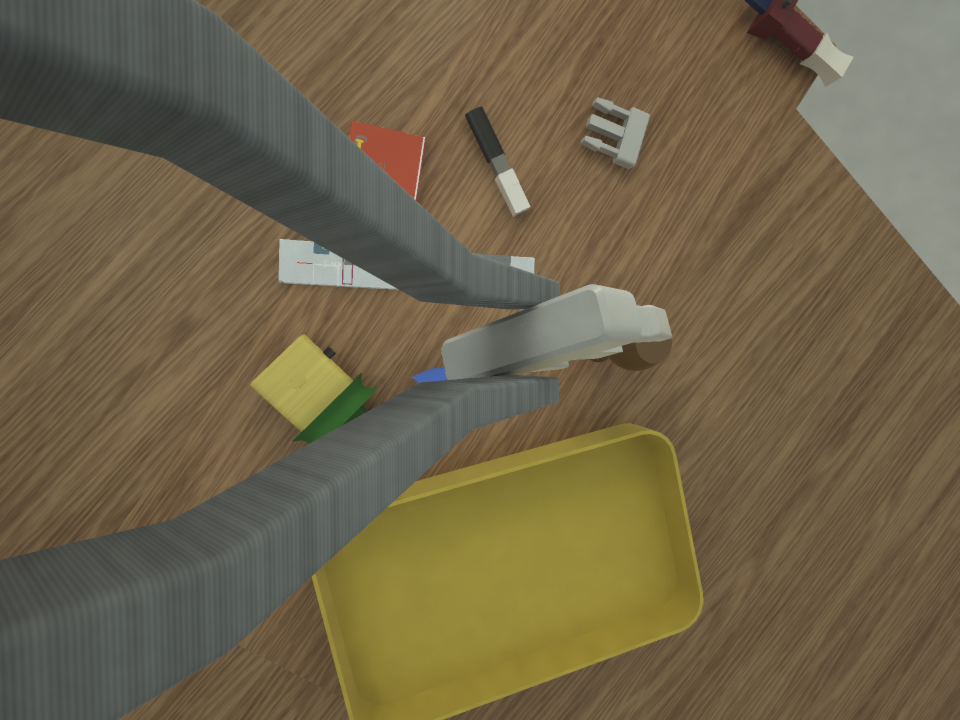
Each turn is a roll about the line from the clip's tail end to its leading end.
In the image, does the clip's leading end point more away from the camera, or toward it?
Away

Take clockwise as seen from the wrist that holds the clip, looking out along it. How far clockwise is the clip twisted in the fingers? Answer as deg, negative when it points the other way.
-16

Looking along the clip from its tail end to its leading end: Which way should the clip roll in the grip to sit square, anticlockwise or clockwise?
Clockwise

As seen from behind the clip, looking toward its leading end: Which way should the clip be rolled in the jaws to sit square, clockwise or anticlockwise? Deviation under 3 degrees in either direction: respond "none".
Clockwise
